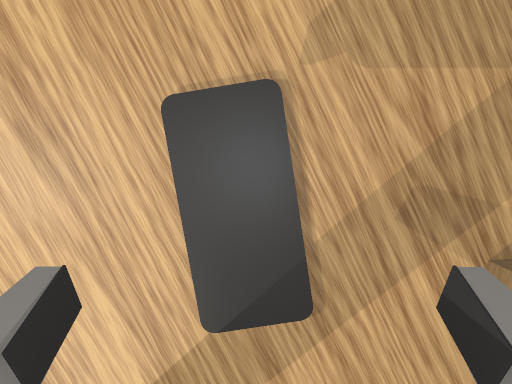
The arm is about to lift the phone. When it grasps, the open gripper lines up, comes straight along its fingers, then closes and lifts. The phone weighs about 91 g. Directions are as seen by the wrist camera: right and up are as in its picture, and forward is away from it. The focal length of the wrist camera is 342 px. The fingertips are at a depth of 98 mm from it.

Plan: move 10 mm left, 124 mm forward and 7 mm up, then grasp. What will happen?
It's held firmly, and lifts cleanly.

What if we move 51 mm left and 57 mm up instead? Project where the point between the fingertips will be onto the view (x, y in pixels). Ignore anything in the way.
(82, 88)

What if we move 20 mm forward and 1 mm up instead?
(258, 267)
